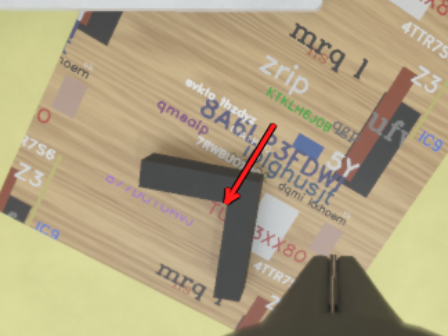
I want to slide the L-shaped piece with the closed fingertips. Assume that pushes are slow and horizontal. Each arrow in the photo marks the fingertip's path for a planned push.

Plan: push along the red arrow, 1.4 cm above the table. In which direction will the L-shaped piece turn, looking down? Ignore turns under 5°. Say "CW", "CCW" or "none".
none
